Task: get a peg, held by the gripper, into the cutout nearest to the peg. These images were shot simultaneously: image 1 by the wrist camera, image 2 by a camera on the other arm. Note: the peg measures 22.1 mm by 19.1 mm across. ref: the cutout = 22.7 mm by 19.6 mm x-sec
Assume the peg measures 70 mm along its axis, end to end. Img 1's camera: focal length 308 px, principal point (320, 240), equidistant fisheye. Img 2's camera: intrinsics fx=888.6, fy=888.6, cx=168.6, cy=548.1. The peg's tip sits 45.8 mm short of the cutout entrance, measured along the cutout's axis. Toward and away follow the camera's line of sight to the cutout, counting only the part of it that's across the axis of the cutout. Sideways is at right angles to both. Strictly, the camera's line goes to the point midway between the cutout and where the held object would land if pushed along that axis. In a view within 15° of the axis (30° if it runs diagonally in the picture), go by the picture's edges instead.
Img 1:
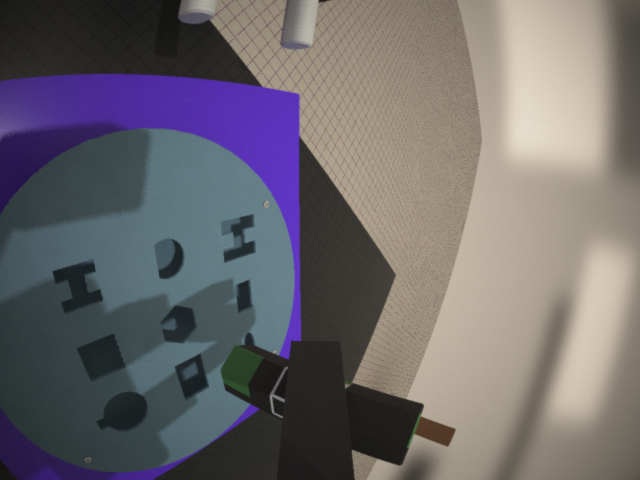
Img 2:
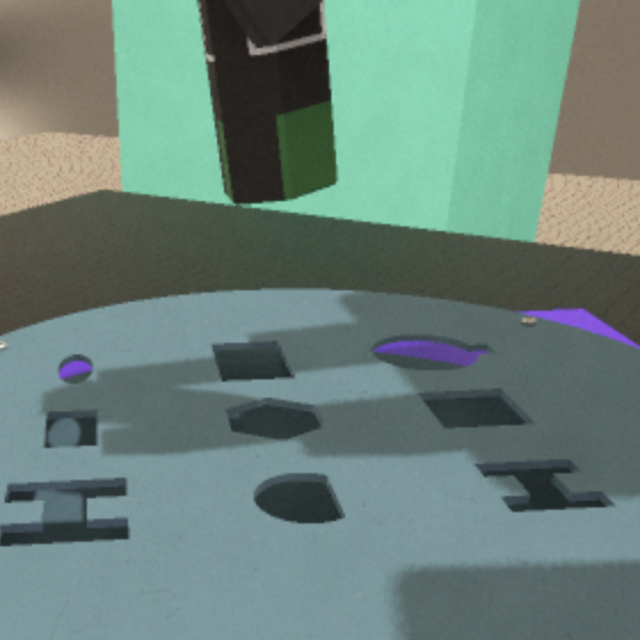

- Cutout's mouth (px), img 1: (179, 325)
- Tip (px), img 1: (237, 366)
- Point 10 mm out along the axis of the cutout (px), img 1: (189, 333)
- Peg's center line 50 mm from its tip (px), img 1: (355, 416)
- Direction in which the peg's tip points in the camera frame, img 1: [-0.88, -0.16, 0.45]
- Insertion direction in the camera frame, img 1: [-0.80, -0.18, 0.57]
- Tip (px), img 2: (279, 190)
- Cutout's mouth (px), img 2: (274, 417)
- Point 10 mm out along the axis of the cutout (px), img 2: (276, 373)
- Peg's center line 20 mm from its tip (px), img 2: (266, 69)
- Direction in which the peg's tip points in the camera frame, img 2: [0.18, 0.84, 0.52]
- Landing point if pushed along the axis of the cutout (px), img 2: (271, 418)
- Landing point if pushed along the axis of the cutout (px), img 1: (180, 324)
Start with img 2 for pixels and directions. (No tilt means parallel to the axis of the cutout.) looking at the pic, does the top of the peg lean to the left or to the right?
left
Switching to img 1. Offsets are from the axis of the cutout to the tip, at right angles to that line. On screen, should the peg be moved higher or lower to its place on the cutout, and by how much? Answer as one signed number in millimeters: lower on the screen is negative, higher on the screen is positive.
-0.8 mm
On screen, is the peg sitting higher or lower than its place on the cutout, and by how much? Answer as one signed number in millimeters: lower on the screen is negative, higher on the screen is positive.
+0.8 mm
